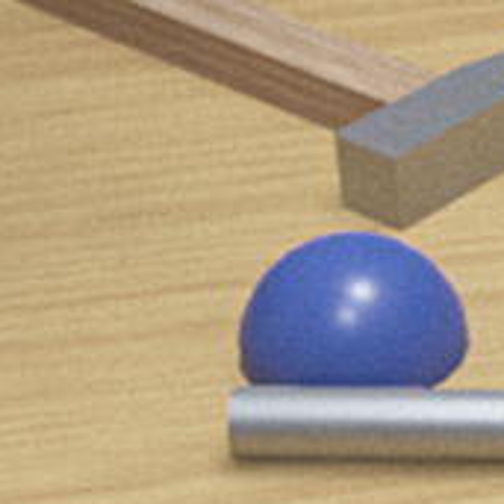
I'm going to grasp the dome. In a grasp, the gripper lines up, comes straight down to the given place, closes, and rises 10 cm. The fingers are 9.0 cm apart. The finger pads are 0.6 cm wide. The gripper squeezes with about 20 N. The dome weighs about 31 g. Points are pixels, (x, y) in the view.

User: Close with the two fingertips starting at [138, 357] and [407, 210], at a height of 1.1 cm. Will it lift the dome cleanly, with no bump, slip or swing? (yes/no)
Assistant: no
